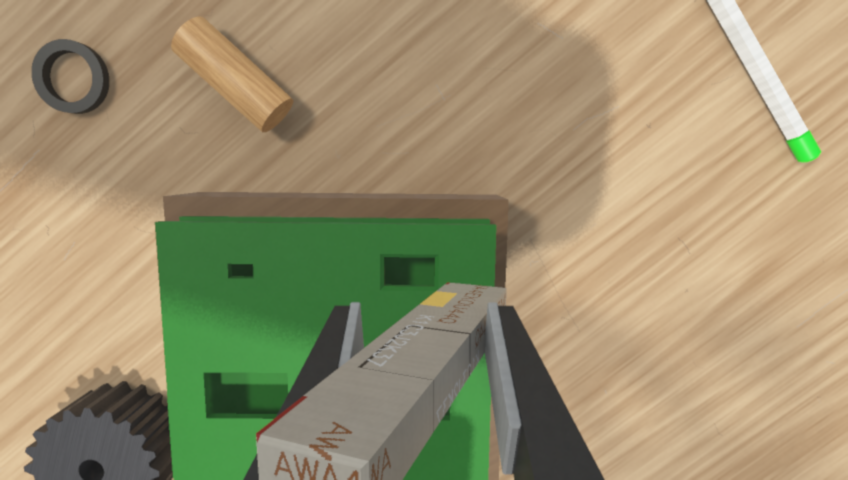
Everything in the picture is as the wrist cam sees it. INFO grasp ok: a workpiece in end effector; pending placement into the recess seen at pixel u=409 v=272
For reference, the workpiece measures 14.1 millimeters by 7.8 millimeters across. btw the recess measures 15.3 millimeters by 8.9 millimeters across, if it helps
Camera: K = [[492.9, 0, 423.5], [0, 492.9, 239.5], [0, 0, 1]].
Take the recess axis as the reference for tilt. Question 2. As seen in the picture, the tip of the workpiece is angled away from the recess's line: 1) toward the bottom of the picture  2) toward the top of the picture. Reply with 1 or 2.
2

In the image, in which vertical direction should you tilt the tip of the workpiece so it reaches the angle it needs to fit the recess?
Down

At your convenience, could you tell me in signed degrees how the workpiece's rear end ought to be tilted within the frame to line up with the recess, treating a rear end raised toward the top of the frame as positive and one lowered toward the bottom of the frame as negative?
+2°

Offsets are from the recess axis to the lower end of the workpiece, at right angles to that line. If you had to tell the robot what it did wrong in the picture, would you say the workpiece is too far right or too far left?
I'd say it's too far right.

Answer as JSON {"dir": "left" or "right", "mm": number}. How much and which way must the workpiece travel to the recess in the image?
{"dir": "left", "mm": 16.8}

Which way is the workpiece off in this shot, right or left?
It's off to the right.

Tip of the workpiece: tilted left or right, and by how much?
Right by 21°

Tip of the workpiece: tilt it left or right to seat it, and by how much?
Left by 21°
